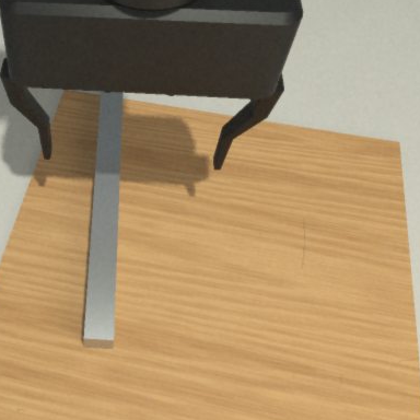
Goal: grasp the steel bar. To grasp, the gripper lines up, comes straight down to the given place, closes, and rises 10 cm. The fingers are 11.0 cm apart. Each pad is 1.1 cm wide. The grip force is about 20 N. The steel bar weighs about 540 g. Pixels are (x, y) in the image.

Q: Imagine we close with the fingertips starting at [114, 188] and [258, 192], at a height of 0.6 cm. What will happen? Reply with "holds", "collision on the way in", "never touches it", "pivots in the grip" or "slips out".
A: collision on the way in
